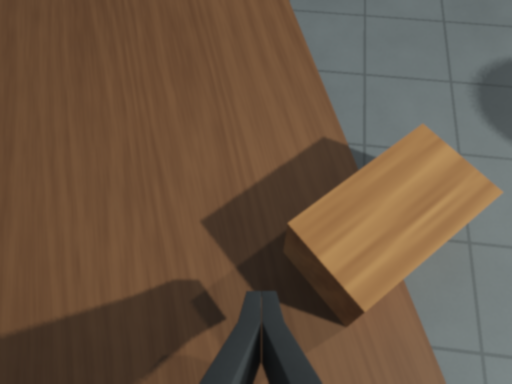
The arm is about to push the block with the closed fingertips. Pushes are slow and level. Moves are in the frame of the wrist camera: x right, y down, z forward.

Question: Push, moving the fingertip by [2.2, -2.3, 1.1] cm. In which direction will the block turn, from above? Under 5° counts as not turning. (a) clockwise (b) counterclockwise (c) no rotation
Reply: a
